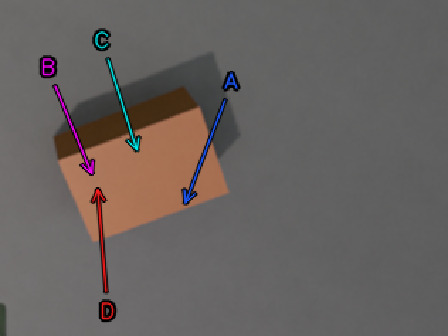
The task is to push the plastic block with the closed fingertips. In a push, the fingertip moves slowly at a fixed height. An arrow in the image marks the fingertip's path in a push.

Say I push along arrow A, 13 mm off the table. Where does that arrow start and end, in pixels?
From [225, 100] to [185, 202]

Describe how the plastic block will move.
It slides, and turns clockwise by about 30° (seen from above).
